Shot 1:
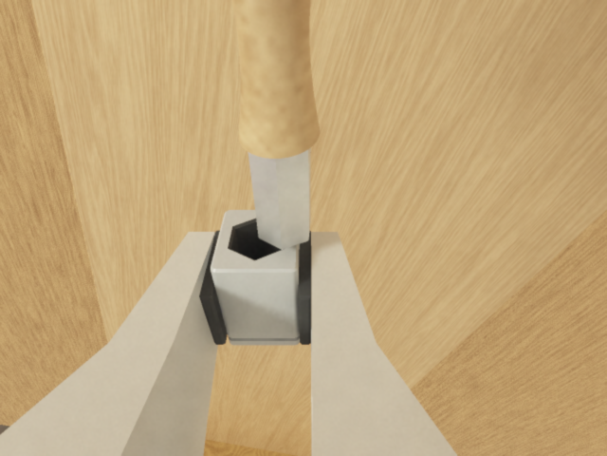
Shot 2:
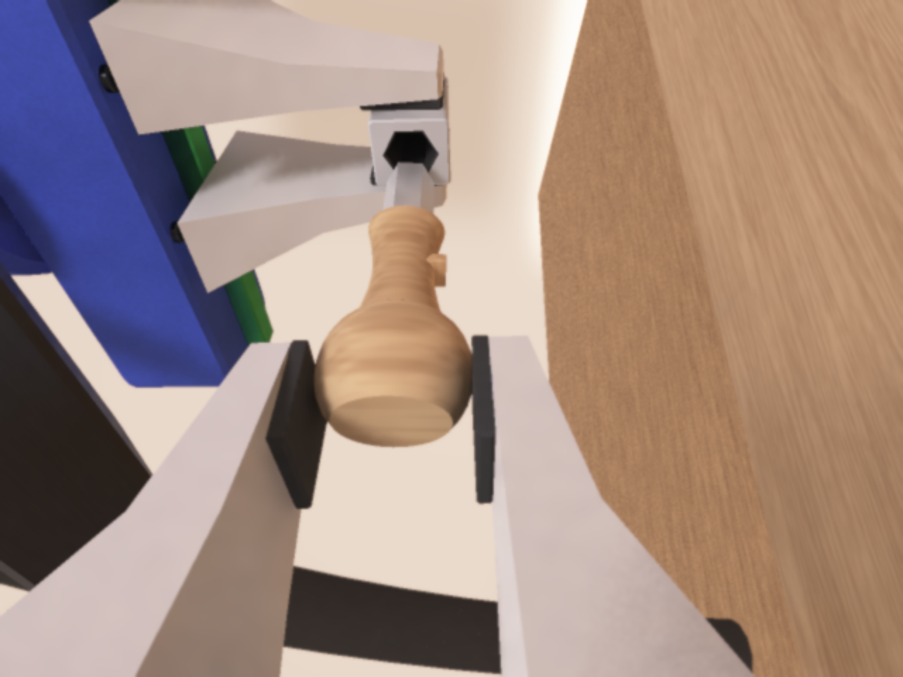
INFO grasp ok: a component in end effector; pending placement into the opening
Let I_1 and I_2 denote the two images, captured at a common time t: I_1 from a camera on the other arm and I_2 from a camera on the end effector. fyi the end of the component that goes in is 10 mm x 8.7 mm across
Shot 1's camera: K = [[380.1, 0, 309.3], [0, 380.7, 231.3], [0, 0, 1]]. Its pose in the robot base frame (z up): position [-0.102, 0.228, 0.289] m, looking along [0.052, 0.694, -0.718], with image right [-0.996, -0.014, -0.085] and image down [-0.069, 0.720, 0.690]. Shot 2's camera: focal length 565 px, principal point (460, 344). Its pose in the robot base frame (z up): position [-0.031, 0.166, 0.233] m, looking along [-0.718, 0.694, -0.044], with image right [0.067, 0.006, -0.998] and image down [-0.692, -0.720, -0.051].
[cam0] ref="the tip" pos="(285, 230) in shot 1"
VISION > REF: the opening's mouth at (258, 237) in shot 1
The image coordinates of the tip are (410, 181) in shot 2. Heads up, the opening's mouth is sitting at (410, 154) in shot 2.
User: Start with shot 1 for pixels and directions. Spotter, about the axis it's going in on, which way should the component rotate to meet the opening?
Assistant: Counterclockwise
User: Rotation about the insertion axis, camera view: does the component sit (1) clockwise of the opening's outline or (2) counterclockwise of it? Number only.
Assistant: 1
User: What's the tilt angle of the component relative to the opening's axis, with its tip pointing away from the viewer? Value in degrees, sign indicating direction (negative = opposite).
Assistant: 0
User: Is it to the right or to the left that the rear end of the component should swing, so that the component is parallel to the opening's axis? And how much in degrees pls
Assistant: 0 degrees
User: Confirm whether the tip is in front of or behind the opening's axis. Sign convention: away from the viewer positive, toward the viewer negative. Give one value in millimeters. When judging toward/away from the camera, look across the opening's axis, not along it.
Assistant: -1.0
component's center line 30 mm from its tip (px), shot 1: (275, 52)
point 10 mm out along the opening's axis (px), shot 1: (252, 192)
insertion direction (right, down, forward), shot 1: [0.00, 0.74, 0.67]
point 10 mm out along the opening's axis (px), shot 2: (408, 178)
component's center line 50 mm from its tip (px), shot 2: (397, 348)
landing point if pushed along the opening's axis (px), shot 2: (411, 176)
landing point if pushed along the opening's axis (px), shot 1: (285, 238)
